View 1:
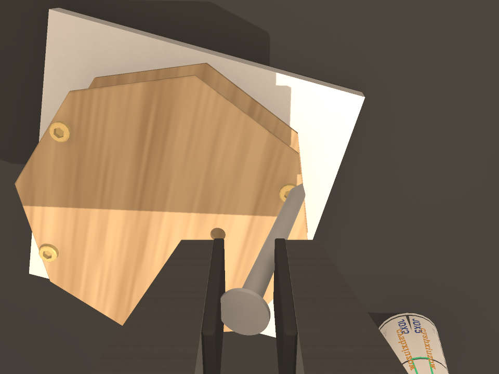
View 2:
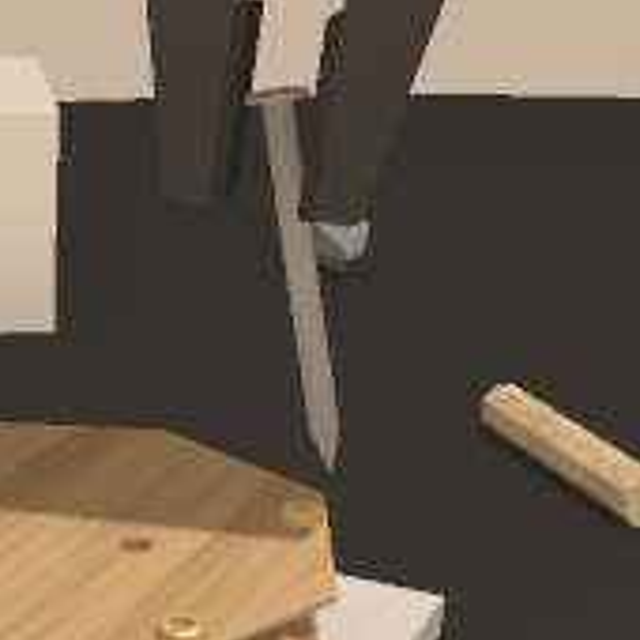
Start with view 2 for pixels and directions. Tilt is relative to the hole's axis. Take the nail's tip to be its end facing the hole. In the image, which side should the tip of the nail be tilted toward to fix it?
Left

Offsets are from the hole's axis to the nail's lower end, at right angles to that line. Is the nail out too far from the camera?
Yes

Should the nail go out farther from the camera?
No

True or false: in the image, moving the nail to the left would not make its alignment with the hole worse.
True

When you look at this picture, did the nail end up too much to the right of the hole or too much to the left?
right

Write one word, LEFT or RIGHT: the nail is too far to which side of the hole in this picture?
RIGHT
